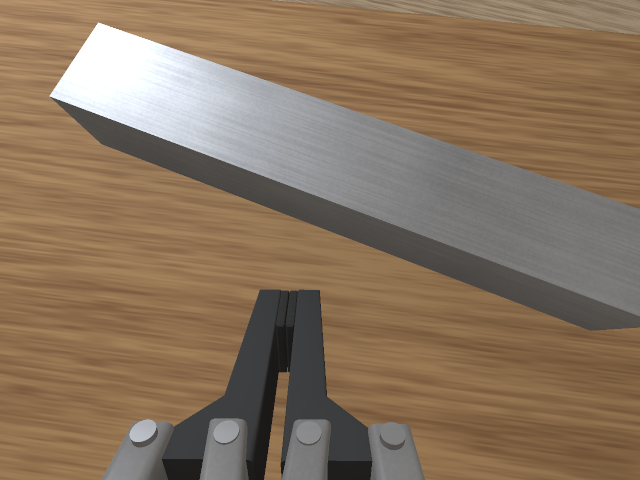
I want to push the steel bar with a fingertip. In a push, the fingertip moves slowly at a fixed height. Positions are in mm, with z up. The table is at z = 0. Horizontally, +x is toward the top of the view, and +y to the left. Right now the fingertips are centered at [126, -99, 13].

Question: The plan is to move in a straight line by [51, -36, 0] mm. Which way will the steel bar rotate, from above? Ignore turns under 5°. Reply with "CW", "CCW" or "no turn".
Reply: CCW

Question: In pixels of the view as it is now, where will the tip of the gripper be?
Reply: [401, 157]
